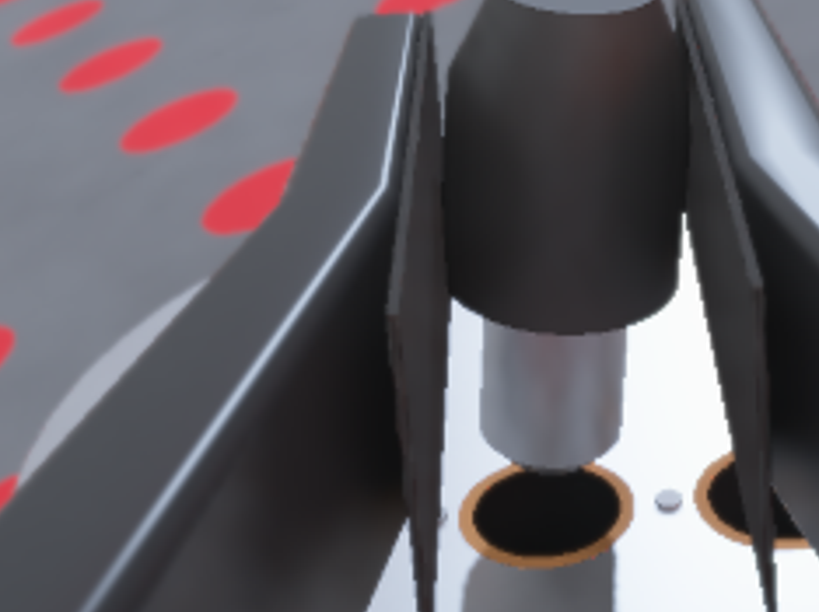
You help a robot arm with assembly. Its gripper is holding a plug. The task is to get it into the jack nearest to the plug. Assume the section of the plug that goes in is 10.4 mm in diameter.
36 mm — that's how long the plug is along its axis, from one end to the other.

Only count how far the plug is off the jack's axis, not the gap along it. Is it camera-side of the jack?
No.

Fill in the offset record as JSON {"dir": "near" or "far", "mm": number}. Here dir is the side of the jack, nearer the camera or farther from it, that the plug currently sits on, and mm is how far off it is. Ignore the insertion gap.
{"dir": "far", "mm": 2.2}

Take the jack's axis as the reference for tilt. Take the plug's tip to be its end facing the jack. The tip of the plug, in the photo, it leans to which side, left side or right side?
left
